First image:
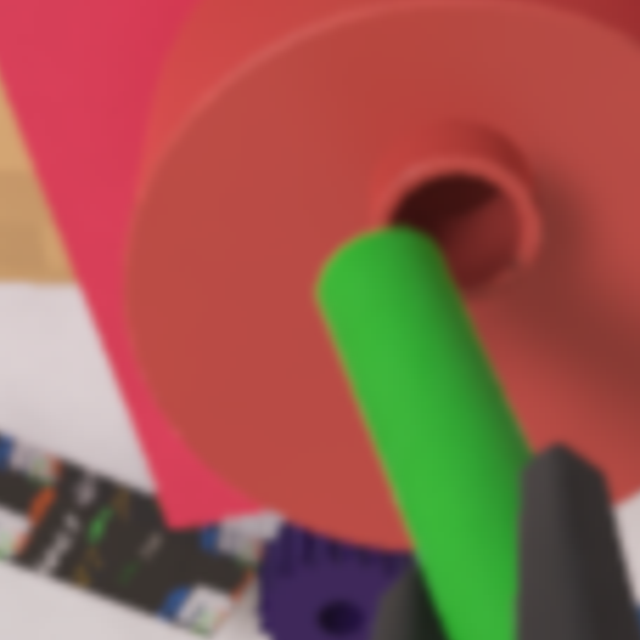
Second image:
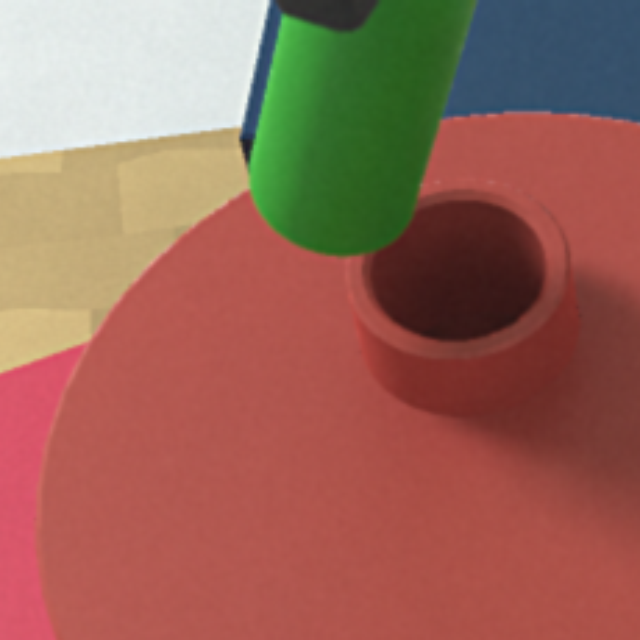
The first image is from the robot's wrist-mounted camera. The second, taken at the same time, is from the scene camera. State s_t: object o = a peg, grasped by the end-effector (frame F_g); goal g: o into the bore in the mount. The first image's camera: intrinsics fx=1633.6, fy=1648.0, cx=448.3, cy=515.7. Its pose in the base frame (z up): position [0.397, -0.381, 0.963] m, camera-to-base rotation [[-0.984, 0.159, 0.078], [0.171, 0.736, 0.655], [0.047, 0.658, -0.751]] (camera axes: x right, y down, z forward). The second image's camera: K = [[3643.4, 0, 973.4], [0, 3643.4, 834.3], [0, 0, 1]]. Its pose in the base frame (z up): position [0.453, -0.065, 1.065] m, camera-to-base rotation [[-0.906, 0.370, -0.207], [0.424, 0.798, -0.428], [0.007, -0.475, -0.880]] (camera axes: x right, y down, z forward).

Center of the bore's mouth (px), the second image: (457, 265)
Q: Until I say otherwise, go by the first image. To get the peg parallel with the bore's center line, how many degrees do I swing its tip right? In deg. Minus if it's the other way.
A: 15
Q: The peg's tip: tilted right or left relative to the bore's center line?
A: Left
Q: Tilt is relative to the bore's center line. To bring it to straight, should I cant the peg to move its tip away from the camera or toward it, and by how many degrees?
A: Tip away from the camera, 9°
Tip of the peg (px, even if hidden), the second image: (331, 192)
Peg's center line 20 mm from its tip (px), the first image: (428, 392)
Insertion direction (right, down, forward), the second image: [-0.01, 0.48, 0.88]
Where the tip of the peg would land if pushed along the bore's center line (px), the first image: (376, 222)
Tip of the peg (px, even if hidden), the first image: (377, 274)
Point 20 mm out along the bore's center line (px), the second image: (431, 127)
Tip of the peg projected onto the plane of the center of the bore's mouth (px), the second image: (349, 269)
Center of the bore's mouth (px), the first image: (456, 236)
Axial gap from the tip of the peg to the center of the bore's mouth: 11.4 mm
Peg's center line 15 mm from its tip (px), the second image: (355, 98)
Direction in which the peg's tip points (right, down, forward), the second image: [-0.30, 0.39, 0.87]
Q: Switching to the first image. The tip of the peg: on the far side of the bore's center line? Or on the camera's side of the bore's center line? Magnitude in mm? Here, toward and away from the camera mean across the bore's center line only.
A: 2.6 mm to the camera's side
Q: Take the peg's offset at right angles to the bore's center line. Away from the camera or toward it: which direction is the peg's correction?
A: Away from the camera.
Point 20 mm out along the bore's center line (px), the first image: (465, 329)
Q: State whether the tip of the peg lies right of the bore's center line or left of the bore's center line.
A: Left
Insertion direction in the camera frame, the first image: [-0.05, -0.66, 0.75]
